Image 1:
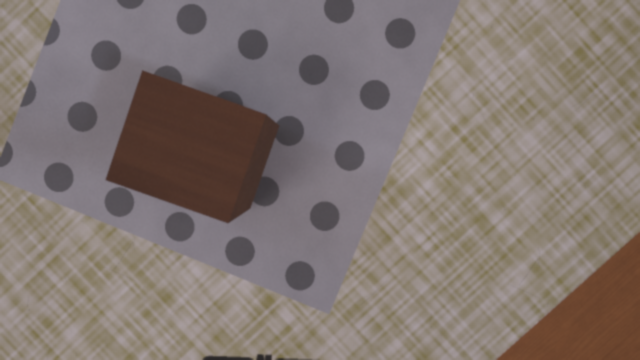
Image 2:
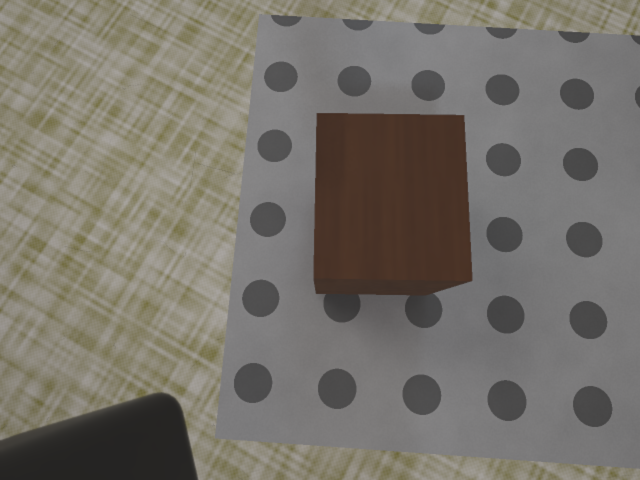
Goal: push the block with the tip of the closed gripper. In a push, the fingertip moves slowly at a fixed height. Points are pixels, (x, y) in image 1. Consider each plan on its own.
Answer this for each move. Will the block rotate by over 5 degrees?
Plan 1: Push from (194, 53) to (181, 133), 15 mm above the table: Yes
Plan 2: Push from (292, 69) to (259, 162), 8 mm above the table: Yes
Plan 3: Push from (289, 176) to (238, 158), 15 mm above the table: No
